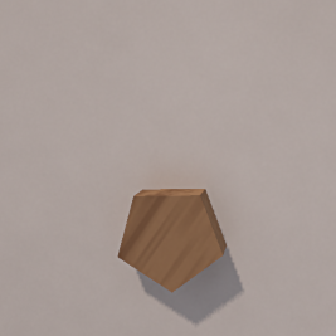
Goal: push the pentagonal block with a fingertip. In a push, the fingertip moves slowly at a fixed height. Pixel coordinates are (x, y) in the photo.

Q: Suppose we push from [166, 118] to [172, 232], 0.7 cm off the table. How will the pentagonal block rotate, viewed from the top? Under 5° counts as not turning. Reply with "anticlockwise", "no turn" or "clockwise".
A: no turn
